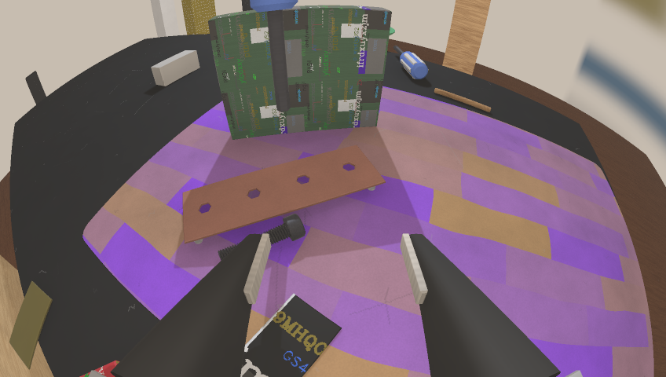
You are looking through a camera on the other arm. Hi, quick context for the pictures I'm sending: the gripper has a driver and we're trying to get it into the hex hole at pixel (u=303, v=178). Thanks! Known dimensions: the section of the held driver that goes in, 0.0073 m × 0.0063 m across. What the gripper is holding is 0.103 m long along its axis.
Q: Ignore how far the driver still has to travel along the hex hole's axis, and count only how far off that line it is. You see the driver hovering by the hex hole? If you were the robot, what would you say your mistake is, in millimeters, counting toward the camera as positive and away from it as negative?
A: -16.4 mm

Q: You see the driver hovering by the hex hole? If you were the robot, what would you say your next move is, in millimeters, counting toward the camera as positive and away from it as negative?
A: +16.4 mm

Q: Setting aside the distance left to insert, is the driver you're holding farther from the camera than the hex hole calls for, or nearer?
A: Farther

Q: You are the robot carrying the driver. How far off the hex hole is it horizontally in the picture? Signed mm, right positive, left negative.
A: -7.0 mm

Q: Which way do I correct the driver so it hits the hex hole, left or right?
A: right

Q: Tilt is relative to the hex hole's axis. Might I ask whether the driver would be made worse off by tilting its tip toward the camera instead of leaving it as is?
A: Yes
